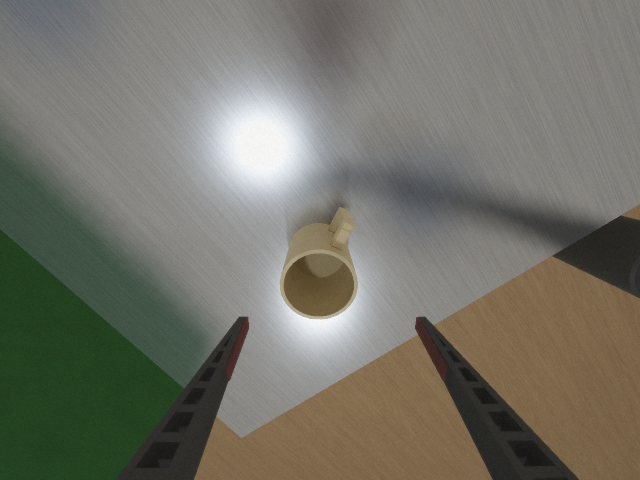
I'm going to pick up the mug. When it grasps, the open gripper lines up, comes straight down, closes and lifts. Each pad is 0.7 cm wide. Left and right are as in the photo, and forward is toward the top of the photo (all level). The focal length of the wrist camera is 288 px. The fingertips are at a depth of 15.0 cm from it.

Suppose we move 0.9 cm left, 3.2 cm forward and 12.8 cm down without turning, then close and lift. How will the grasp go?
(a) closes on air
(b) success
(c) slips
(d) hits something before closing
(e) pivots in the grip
a
